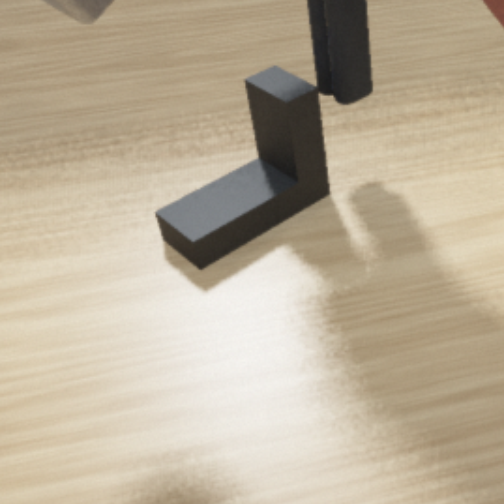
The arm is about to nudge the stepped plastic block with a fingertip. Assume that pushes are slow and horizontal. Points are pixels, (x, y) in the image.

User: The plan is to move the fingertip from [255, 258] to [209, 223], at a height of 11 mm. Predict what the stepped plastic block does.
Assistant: It slides, and turns clockwise by about 30° (seen from above).
